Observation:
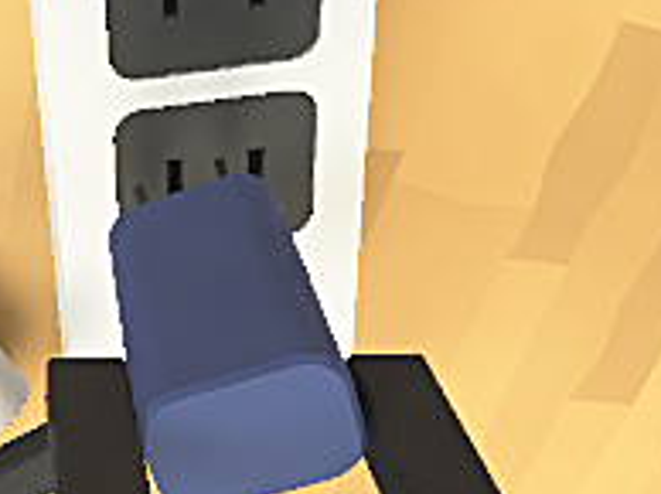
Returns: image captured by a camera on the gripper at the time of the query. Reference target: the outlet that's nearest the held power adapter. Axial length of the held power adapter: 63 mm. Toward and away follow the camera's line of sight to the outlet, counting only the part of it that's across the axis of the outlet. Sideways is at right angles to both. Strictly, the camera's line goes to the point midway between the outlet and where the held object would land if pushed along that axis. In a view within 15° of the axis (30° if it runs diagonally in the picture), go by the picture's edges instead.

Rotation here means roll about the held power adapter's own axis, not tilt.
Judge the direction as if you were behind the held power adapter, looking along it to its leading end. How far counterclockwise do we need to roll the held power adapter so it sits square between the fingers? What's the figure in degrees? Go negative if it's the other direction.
-21
